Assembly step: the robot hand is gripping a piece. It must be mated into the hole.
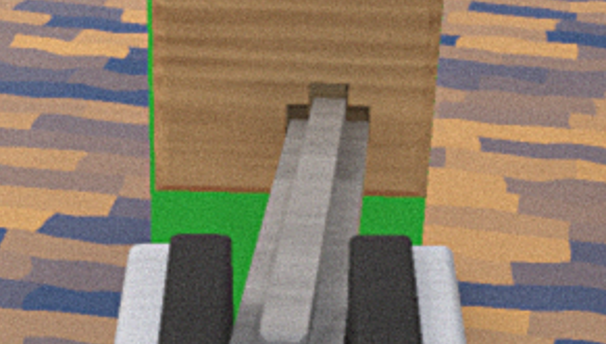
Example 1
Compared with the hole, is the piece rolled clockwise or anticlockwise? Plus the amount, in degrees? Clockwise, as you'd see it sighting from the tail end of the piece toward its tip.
2° anticlockwise
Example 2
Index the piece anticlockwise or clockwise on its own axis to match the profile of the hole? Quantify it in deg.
2° clockwise
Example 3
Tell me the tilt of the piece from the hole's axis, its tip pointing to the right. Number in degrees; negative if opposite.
5
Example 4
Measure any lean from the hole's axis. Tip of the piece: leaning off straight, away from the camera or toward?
Away
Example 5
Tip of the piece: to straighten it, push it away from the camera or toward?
Toward
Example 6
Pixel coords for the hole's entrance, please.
(327, 122)
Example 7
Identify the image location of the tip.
(329, 134)
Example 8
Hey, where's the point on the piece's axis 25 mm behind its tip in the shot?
(315, 209)
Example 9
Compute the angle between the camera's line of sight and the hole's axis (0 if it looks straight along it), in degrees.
24
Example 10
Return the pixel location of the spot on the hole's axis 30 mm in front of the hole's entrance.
(334, 232)
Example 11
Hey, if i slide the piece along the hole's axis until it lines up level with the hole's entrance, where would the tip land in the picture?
(328, 121)
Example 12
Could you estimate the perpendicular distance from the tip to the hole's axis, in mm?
0.3
